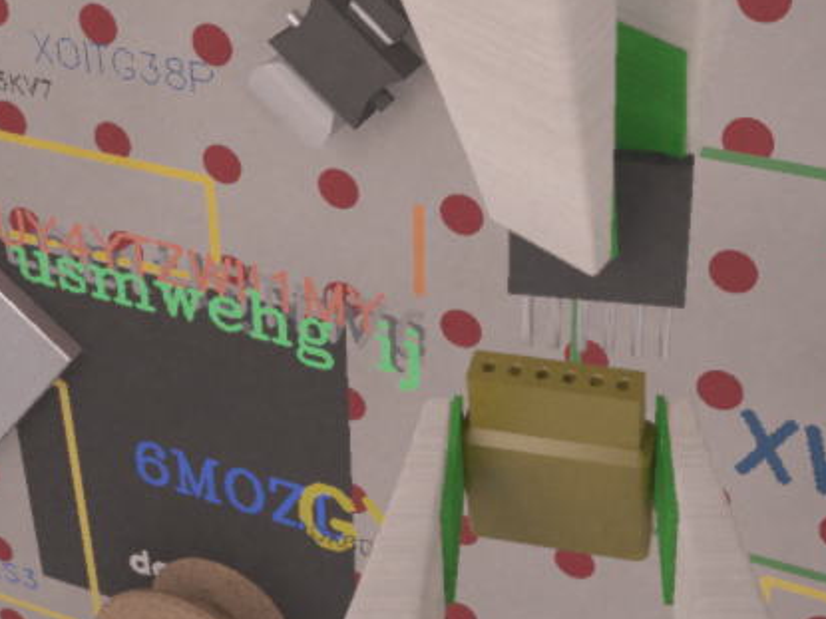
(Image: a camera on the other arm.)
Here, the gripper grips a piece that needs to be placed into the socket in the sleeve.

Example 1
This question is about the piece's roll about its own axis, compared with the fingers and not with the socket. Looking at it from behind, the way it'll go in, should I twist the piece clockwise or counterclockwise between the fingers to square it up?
clockwise

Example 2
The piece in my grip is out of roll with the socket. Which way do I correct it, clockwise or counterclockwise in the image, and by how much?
Clockwise, by 4°.

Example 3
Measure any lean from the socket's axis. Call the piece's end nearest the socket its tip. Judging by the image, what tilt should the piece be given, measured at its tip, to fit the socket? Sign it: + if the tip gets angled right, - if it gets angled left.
3°

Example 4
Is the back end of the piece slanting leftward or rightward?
It slants rightward.

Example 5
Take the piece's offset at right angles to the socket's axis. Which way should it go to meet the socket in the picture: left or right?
Left

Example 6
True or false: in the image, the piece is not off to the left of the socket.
True

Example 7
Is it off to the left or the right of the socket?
right

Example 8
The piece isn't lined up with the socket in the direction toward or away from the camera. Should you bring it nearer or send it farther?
Nearer

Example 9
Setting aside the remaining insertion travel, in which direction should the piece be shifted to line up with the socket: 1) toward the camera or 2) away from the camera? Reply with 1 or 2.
1

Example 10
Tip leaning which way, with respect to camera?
Toward the camera.

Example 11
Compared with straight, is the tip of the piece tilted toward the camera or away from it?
The tip is tilted 14° toward the camera.
